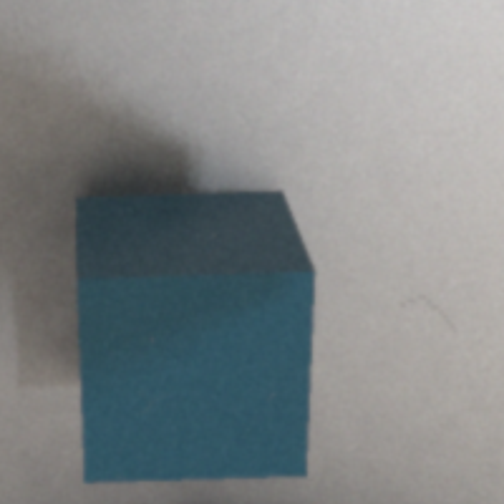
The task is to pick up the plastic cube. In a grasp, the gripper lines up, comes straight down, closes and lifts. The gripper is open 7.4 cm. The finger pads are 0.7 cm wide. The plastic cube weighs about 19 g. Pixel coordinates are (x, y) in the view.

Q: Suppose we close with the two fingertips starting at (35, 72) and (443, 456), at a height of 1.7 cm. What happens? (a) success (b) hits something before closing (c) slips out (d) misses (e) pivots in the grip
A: c
